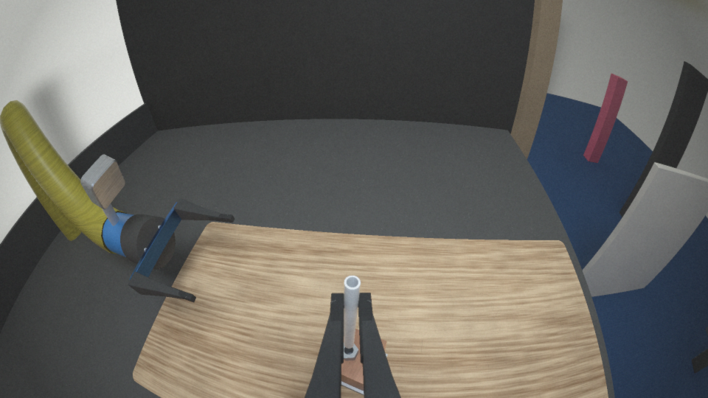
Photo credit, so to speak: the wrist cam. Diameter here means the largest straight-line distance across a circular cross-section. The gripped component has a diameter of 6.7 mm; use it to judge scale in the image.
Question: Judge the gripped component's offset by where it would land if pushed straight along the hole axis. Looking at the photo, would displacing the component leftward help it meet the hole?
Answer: Yes

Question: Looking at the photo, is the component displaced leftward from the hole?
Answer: No

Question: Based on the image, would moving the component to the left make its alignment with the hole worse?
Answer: No

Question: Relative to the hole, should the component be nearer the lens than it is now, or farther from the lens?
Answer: Farther

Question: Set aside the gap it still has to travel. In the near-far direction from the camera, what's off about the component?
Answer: It's too near the camera.

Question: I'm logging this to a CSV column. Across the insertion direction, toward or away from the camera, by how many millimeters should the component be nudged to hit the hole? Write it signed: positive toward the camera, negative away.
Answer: -5.3

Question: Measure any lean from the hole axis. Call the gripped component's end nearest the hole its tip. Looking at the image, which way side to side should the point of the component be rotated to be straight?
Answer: Right

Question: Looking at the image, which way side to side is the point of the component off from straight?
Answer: Left

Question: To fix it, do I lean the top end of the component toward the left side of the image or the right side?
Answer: Left side
